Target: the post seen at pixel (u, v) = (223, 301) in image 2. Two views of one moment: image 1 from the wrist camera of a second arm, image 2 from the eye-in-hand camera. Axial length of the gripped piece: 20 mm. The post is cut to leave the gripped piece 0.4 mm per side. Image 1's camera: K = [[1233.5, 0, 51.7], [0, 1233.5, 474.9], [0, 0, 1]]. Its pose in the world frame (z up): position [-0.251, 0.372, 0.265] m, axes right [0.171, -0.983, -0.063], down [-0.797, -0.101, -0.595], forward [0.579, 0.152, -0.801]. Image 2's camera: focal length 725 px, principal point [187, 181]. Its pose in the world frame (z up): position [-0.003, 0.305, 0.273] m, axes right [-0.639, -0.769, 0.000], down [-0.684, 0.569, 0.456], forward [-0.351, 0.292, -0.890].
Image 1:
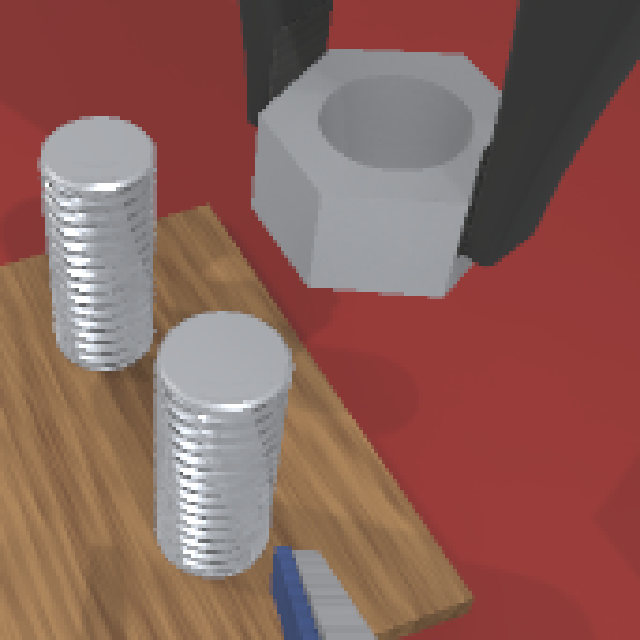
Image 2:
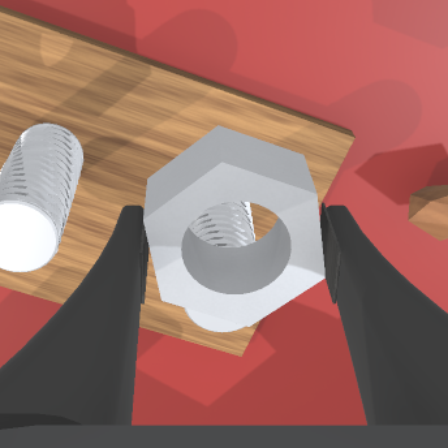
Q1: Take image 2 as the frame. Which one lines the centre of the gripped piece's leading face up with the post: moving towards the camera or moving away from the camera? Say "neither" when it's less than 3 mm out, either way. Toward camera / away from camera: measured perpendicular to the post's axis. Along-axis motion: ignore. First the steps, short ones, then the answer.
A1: Image 2: leading end at [231, 205], post at [223, 301]
Image 1: leading end at [377, 216], post at [224, 356]
Let g be the gap along the axis, d the offset away from image 2's camera, and s the offset to the right in image 2
s ≈ 4.4 mm
In image 2 it looks -23.6 mm out along the axis: 0.6 g + 0.8 d - 0.01 s = -23.6
In image 1 it looks 26.3 mm out along the axis: 0.67 g - 0.6 d - 0.44 s = 26.3
Solving: g = 9.4 mm, d = -36.5 mm
Answer: away
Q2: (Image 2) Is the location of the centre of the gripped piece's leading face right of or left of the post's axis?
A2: right
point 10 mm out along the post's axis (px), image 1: [227, 316]
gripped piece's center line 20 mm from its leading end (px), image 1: [395, 123]
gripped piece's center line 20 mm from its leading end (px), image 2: [236, 248]
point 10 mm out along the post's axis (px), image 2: [225, 323]
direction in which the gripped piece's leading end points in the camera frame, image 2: [0.00, -0.46, 0.89]
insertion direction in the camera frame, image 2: [0.00, -0.46, 0.89]
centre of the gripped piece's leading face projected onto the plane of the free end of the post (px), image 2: [229, 188]
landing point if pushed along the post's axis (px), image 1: [369, 256]
